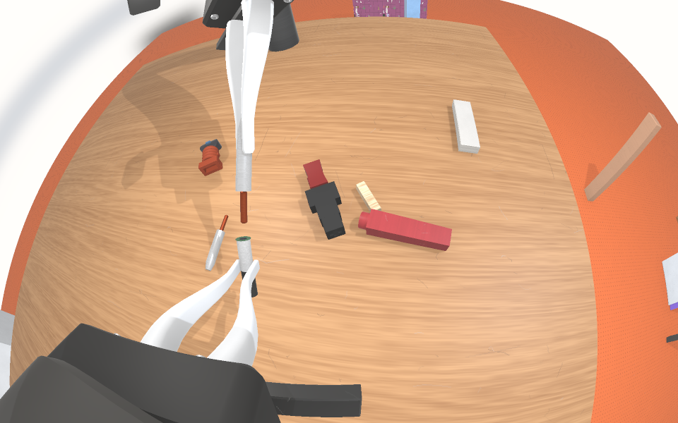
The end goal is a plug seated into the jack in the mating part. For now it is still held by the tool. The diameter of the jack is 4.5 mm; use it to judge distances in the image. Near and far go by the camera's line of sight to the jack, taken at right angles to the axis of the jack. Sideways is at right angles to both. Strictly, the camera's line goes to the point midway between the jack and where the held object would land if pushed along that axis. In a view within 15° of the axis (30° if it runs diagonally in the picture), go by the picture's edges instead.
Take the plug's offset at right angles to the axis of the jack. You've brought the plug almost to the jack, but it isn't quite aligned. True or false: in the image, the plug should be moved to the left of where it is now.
True
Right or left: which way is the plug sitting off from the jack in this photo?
right
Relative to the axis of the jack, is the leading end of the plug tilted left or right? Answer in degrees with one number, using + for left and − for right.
4
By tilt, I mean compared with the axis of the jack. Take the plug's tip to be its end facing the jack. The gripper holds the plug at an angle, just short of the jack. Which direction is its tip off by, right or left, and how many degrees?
Left, 4 degrees
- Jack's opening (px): (243, 238)
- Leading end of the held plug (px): (244, 223)
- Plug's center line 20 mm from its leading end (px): (243, 187)
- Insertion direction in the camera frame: [0.02, 0.98, 0.21]
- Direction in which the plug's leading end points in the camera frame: [-0.03, 0.99, 0.13]
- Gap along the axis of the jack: 9 mm
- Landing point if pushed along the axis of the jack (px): (245, 238)
